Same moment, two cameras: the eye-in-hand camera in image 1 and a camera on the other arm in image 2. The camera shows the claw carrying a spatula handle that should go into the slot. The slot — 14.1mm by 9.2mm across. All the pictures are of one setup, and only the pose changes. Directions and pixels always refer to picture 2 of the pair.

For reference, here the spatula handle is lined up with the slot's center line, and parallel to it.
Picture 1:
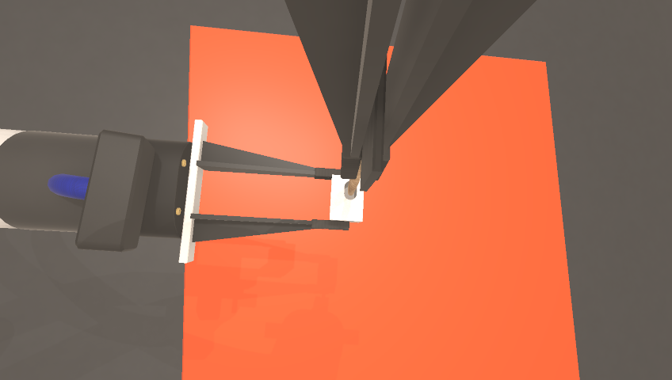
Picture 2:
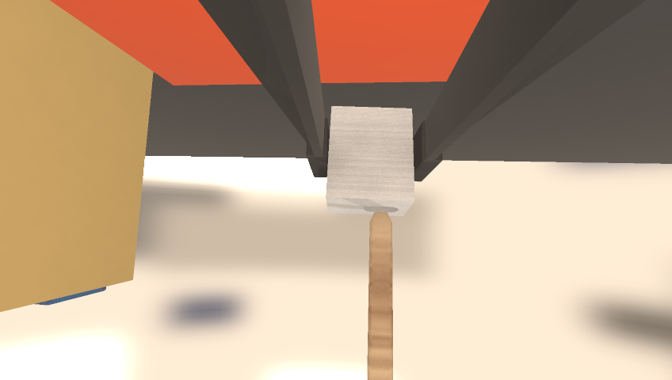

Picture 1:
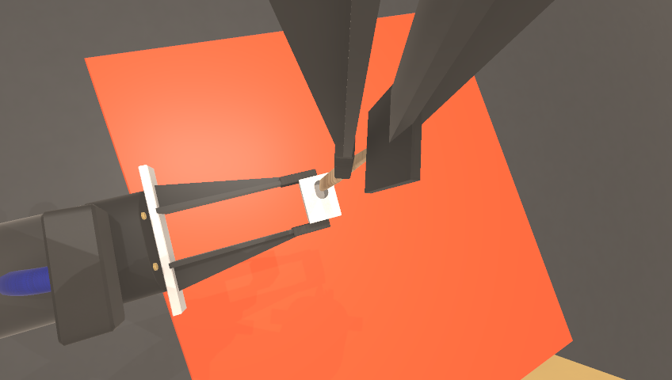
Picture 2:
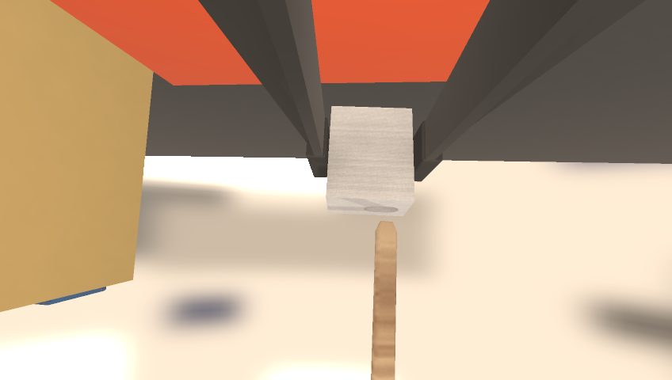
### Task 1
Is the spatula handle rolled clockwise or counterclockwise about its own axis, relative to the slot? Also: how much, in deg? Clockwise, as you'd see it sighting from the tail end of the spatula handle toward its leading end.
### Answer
18° clockwise
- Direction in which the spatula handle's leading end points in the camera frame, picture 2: [0.06, -0.97, 0.24]
